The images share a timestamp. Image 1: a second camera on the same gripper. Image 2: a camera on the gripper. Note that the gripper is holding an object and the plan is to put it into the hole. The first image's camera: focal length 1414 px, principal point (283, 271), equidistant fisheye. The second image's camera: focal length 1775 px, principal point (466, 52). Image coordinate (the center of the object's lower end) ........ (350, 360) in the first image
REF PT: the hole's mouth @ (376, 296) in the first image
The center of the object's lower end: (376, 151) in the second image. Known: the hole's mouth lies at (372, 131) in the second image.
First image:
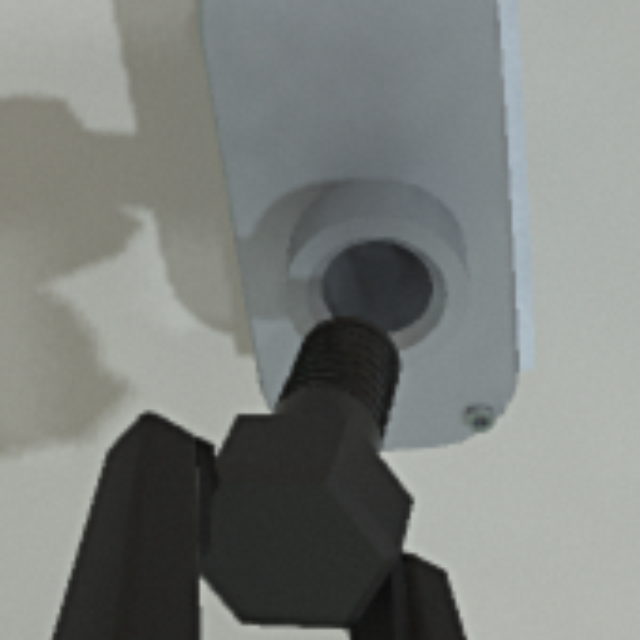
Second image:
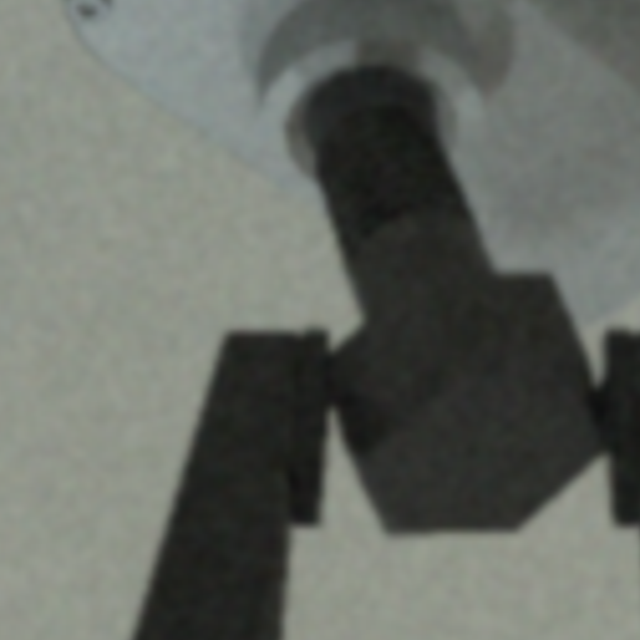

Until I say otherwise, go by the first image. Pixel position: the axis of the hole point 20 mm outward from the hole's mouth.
(374, 401)
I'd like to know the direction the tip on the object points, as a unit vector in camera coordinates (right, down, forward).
[0.21, -0.43, 0.88]
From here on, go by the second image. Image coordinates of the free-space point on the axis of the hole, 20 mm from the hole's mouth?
(381, 275)
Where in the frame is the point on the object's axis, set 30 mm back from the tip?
(463, 388)
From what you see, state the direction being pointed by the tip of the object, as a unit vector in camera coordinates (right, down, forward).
[-0.26, -0.56, 0.79]
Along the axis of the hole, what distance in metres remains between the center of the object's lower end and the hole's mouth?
0.008 m
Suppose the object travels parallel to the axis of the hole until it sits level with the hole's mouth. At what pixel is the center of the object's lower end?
(372, 95)
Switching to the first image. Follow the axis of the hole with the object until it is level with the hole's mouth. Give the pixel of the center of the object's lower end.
(352, 318)
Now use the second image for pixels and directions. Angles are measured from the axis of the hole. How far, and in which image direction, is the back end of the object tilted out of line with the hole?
10° to the right
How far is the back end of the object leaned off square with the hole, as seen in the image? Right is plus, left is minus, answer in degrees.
10°
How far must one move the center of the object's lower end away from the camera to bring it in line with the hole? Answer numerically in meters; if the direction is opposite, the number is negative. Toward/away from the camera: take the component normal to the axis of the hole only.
0.004
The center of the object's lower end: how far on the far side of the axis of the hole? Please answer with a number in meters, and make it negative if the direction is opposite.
-0.004
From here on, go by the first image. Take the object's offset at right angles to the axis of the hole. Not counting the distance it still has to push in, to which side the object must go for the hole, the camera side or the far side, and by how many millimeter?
To the camera side, 3 mm.
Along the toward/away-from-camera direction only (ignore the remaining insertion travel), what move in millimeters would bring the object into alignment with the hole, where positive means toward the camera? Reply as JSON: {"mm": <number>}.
{"mm": 3}
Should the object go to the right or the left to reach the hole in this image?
The right
